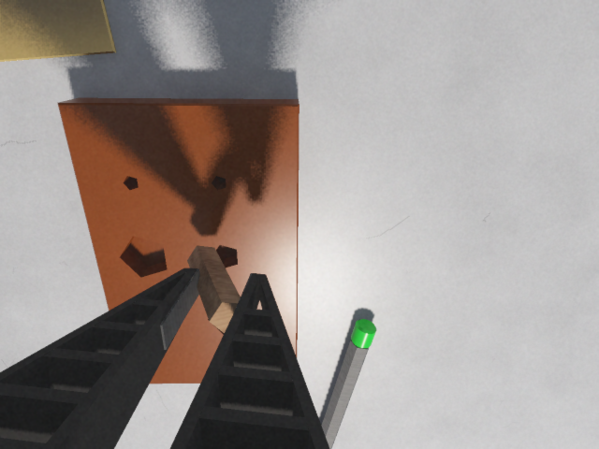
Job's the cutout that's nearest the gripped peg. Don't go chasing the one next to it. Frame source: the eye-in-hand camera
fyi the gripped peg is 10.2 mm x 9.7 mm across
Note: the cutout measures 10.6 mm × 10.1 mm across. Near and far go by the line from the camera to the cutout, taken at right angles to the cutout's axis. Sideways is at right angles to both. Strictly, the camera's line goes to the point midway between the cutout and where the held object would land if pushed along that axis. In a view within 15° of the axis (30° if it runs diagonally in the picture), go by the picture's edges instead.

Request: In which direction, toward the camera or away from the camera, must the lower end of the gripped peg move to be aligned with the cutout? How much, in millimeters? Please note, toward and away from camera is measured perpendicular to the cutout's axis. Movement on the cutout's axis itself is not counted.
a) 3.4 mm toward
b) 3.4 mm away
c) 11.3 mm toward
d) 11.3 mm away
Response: b
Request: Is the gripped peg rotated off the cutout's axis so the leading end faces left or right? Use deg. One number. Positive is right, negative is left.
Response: -21
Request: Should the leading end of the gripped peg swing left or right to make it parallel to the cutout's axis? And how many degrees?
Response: Right, 21°
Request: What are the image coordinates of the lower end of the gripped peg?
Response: (202, 257)
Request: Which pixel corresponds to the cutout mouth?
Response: (225, 257)
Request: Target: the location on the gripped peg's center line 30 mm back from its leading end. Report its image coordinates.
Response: (224, 305)
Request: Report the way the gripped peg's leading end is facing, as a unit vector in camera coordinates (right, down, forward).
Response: [-0.41, -0.38, 0.83]
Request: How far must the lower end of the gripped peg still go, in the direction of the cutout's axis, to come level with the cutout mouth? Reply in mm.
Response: 10.9 mm
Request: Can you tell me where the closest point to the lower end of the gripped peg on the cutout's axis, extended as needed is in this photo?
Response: (220, 272)
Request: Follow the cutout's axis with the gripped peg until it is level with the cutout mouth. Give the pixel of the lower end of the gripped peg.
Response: (208, 243)
